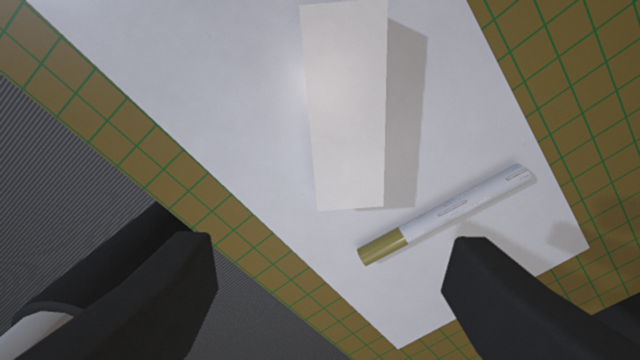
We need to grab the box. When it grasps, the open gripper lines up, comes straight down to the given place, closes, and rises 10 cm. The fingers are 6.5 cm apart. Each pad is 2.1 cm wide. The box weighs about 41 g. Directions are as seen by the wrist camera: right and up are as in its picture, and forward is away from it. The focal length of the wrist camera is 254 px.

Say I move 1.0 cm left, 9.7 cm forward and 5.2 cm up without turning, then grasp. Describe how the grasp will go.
A finger hits the box on the way in.

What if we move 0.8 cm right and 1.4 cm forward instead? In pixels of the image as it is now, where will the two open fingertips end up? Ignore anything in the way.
[255, 249] and [448, 252]
